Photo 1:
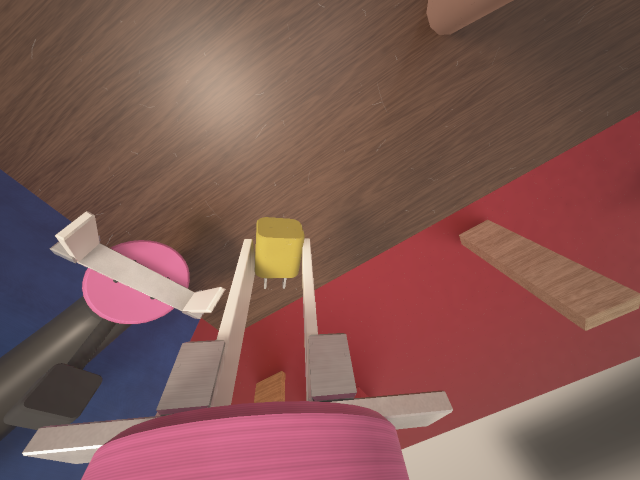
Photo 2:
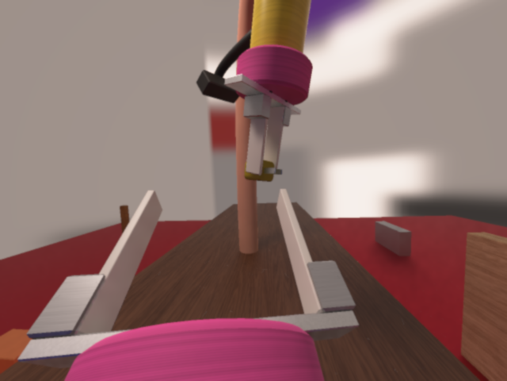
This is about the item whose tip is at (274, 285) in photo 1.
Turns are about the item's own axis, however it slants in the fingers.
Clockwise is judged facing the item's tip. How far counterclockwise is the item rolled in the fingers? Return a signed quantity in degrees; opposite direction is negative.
-7.0
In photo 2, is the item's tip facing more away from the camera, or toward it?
toward
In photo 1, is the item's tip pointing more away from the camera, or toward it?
away
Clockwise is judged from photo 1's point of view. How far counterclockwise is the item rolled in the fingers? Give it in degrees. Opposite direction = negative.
7.0
